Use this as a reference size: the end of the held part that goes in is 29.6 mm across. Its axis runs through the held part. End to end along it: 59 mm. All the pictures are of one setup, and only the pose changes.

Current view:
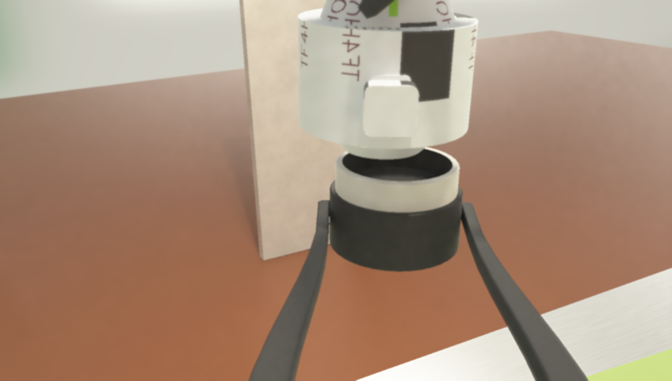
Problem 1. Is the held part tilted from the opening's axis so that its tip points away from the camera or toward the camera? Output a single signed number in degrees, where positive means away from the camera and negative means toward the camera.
0
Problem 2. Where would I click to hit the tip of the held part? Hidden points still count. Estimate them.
(381,146)
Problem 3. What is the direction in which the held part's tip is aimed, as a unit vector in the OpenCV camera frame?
[-0.02, 0.93, 0.37]
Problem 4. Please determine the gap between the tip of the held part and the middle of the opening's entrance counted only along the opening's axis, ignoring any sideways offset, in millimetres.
4.3 mm

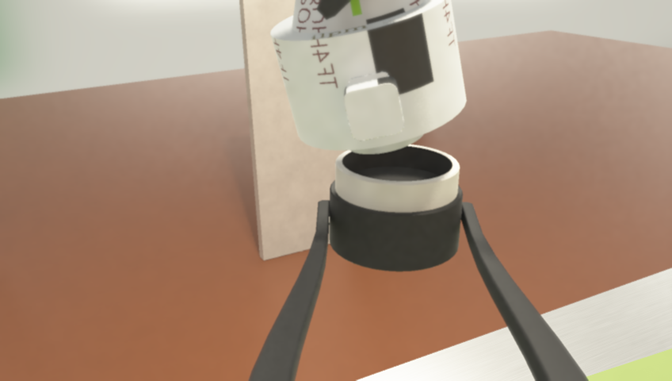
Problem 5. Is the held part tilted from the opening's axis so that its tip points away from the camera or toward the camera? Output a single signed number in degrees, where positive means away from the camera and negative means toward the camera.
6
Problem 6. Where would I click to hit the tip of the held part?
(385,136)
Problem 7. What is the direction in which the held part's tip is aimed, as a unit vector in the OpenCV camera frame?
[0.23, 0.88, 0.43]
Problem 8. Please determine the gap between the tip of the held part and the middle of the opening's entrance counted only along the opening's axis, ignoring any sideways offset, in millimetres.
7.2 mm

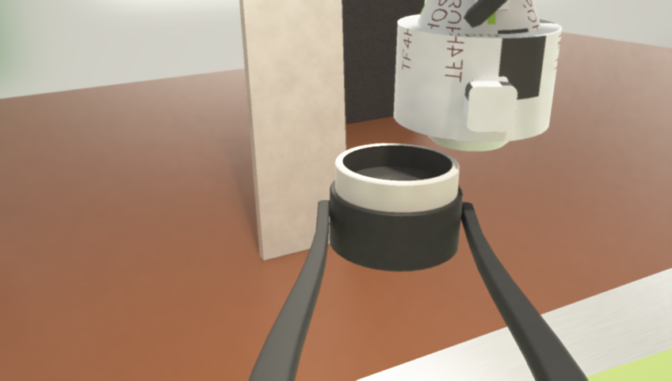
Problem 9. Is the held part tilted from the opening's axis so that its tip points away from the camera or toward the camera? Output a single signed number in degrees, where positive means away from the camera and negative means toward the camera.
1
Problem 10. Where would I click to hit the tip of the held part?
(468,139)
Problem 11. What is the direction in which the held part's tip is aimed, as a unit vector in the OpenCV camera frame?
[-0.01, 0.92, 0.38]
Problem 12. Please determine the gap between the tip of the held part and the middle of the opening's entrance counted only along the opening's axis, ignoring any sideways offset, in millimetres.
0.3 mm

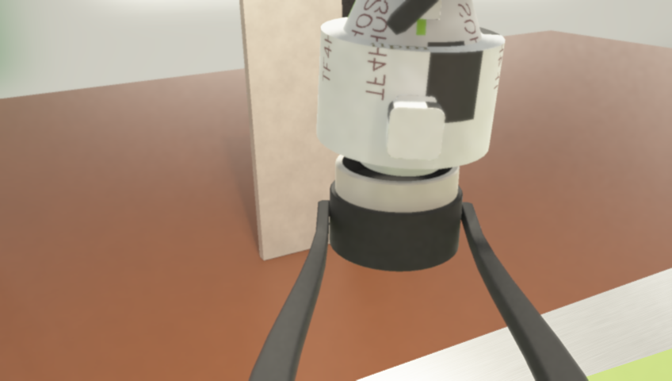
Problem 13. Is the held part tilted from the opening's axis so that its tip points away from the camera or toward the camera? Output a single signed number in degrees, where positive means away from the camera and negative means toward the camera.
2
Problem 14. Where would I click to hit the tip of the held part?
(399,160)
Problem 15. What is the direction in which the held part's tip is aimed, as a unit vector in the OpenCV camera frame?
[-0.05, 0.91, 0.41]
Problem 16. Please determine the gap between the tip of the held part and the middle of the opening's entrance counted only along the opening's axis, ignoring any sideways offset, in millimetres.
1.6 mm

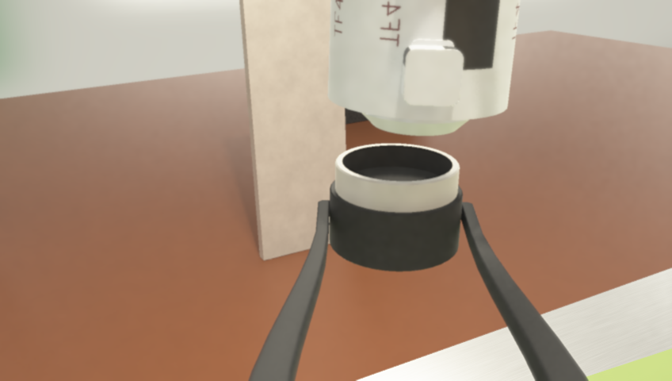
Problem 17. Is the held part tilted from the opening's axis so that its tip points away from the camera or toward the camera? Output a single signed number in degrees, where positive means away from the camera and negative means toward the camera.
-2
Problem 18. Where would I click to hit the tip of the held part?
(414,124)
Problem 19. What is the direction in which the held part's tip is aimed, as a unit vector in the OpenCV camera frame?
[-0.03, 0.94, 0.34]
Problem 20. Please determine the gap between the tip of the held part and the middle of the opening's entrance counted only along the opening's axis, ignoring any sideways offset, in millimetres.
12.3 mm

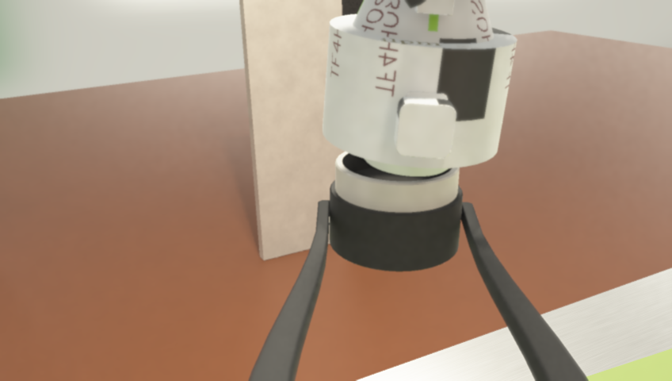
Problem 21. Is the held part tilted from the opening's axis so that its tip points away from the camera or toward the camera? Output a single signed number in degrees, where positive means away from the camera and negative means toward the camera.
1
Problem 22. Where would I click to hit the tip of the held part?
(406,160)
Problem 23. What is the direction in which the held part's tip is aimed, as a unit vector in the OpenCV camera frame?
[-0.07, 0.92, 0.39]
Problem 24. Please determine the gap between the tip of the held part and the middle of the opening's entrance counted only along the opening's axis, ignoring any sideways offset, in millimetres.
2.6 mm

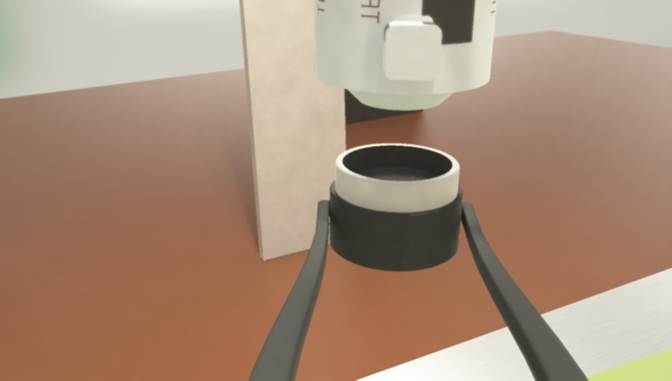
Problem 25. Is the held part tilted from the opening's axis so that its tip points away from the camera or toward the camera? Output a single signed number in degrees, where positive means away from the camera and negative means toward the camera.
0
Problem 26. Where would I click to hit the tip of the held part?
(399,99)
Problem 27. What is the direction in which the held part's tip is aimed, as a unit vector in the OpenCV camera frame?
[-0.01, 0.93, 0.37]
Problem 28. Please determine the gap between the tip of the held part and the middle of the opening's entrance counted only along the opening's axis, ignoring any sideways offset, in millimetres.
17.2 mm

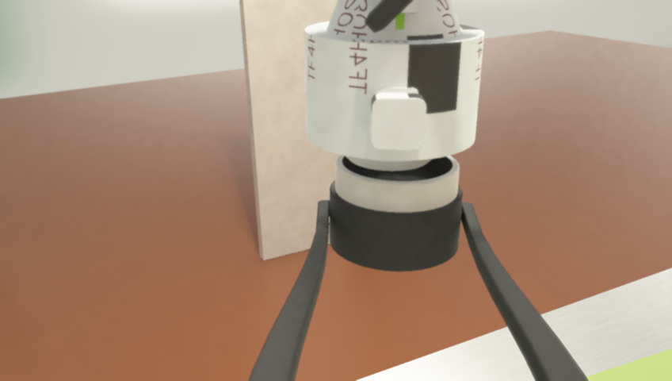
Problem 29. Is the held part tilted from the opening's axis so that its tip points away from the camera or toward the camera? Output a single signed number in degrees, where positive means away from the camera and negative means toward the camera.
0
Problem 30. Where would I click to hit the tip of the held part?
(388,157)
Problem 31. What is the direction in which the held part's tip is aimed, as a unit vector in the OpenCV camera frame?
[-0.01, 0.93, 0.36]
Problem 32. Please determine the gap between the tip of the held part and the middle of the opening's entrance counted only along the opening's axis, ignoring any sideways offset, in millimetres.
1.2 mm
